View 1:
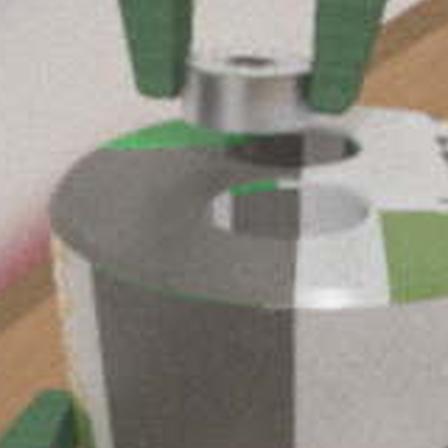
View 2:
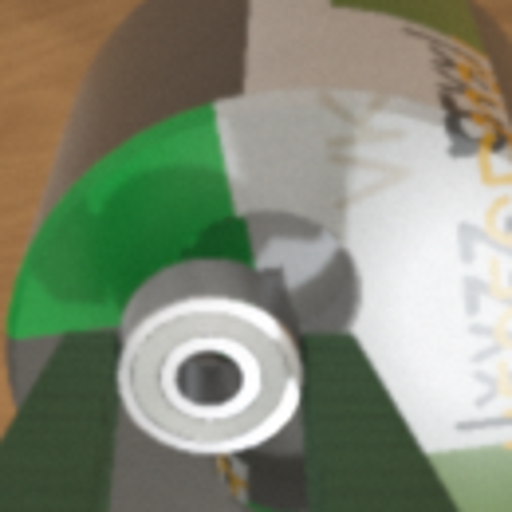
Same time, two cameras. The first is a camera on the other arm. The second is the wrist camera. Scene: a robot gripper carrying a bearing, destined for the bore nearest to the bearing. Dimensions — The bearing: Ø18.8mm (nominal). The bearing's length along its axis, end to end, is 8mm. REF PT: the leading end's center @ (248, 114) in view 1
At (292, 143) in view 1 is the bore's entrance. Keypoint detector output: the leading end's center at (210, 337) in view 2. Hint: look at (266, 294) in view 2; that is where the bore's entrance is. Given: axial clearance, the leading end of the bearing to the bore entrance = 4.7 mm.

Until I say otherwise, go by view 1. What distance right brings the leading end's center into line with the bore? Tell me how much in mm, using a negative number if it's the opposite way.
6.2
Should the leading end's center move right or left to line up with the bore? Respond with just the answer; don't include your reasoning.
right
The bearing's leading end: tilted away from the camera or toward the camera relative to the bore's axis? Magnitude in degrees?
toward, 2°
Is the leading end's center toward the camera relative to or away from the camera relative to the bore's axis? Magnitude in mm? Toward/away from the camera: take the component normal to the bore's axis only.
toward, 1.1 mm
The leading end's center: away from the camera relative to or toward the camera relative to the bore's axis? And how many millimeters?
toward, 1.1 mm
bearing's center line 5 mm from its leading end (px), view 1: (250, 80)
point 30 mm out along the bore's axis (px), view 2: (261, 478)
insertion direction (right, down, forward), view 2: [0.04, -0.56, 0.83]
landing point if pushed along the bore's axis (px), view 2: (212, 312)
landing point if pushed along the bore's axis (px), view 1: (249, 146)
